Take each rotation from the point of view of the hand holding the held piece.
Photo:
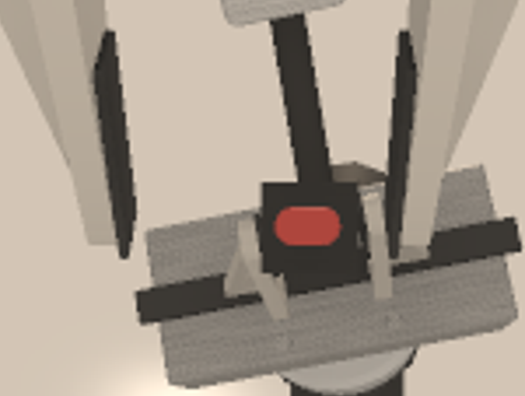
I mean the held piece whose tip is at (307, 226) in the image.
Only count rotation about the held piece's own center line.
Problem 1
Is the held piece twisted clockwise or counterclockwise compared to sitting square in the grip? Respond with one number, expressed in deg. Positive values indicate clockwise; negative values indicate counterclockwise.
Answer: -11
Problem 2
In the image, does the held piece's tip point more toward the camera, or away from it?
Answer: toward
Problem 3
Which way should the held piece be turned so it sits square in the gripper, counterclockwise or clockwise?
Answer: clockwise
